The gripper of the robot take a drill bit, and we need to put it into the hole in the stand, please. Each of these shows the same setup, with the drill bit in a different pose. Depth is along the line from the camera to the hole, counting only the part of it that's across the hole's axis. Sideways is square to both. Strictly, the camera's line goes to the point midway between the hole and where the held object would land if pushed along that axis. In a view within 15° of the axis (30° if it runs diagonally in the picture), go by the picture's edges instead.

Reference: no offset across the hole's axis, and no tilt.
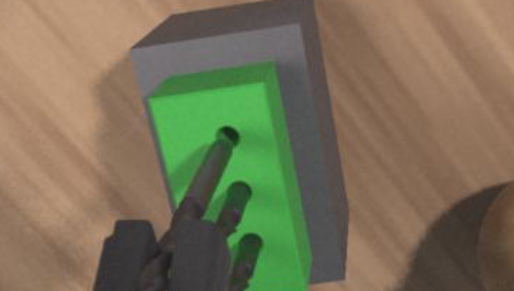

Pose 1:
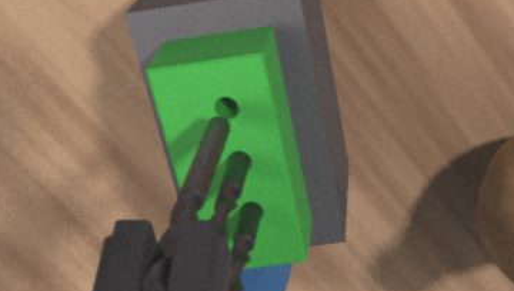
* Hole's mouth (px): (226, 108)
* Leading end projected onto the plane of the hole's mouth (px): (226, 108)

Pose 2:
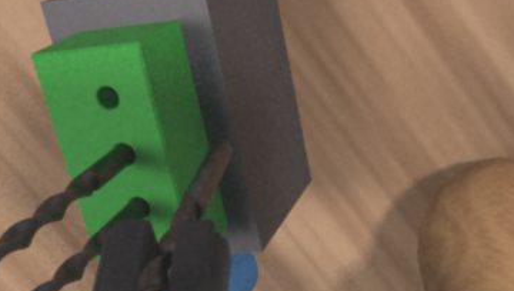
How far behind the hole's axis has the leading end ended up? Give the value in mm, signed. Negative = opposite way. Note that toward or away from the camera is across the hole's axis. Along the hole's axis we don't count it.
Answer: -13
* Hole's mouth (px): (107, 98)
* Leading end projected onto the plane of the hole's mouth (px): (225, 145)

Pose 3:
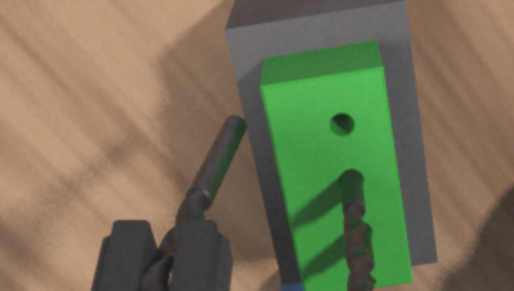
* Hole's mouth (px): (341, 125)
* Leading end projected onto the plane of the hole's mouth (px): (235, 124)

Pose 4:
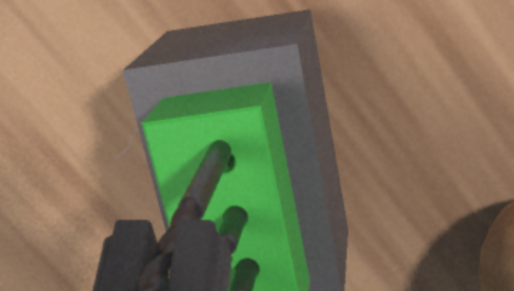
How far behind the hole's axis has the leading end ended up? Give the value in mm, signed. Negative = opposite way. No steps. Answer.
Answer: -2
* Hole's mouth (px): (223, 162)
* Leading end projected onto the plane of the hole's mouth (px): (221, 147)
